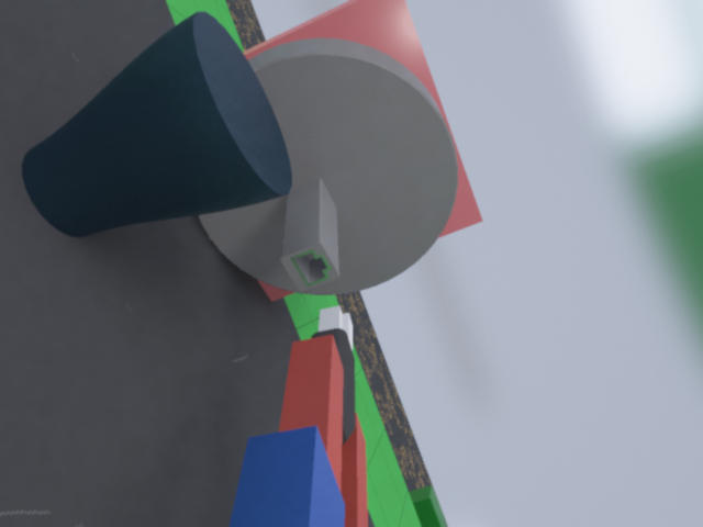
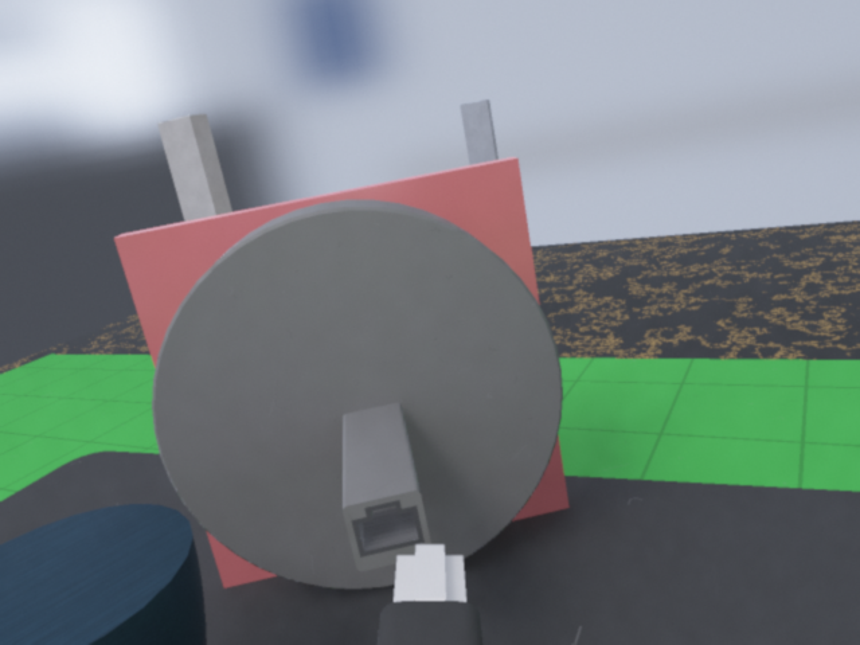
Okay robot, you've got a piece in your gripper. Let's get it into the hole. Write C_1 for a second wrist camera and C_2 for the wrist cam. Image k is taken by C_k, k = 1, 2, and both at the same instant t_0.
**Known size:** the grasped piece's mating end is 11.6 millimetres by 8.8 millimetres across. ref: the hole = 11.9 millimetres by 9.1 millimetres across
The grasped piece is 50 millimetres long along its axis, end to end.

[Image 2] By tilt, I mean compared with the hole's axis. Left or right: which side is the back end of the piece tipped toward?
Left

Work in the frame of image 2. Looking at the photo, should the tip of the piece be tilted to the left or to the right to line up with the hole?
To the left.

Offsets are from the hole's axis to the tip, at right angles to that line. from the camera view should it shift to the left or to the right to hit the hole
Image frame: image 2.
to the left

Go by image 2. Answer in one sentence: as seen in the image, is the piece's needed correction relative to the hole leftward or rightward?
Its needed correction is leftward.

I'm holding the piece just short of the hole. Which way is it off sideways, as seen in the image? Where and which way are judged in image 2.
Right.

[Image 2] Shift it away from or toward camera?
Away

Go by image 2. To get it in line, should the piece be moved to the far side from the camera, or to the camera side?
To the far side from the camera, 6 mm.

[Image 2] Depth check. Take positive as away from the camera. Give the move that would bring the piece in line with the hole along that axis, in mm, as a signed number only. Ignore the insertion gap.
+6

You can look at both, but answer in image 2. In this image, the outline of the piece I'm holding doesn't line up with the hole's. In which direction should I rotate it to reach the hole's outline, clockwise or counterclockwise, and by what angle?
Counterclockwise, 10°.

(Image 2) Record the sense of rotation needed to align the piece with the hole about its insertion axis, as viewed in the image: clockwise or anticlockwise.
anticlockwise
